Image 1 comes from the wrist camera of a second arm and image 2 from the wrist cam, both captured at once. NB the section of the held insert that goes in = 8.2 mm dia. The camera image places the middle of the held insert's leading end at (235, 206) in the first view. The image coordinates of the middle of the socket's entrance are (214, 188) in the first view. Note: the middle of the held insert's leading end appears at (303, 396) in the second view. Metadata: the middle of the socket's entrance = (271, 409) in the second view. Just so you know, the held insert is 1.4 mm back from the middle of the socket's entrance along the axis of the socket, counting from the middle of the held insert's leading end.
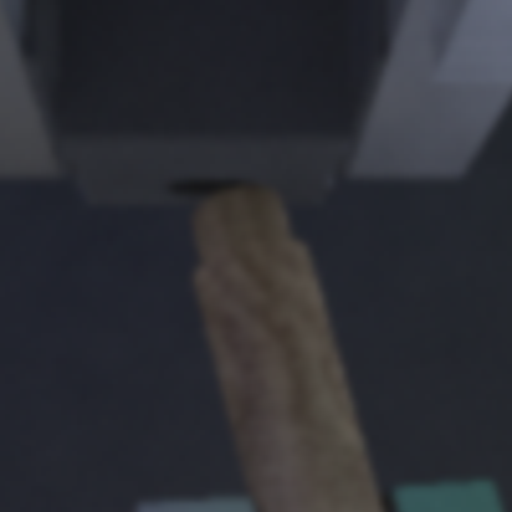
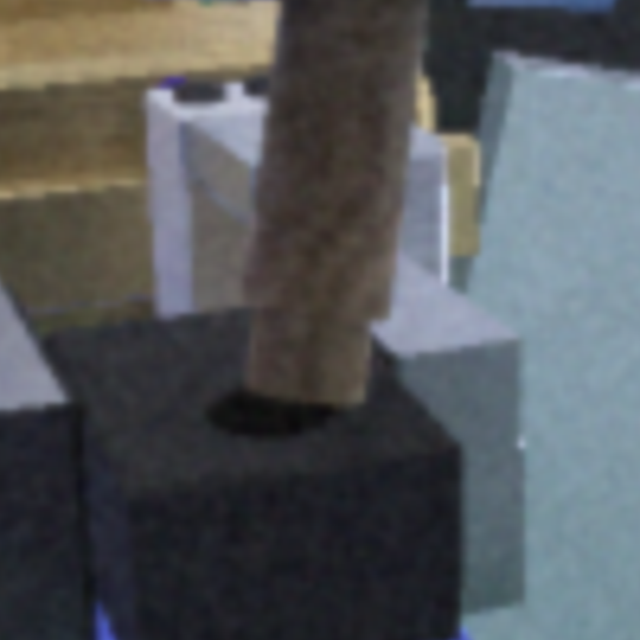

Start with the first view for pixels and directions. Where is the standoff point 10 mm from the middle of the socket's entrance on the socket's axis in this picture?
(214, 298)
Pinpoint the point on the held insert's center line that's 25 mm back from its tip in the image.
(305, 465)
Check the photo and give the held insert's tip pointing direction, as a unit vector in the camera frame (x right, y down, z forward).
[-0.23, -0.86, 0.46]
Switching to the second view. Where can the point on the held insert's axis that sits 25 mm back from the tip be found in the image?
(349, 37)
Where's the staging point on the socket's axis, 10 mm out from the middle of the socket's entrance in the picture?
(267, 276)
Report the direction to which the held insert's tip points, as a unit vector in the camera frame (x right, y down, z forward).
[-0.13, 0.98, -0.13]
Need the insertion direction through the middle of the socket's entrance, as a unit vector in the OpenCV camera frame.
[0.02, 0.98, 0.18]
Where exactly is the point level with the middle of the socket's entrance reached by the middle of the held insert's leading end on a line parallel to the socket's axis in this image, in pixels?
(304, 414)
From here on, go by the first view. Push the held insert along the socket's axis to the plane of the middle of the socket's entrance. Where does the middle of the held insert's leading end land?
(235, 191)
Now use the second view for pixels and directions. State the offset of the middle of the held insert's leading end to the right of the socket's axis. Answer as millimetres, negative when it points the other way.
2.3
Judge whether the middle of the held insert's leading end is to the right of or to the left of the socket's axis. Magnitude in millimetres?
right, 2.3 mm
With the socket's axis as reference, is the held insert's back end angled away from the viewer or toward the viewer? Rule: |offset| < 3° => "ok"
away
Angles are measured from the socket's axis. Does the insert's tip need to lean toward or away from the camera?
It needs to lean away from the camera.
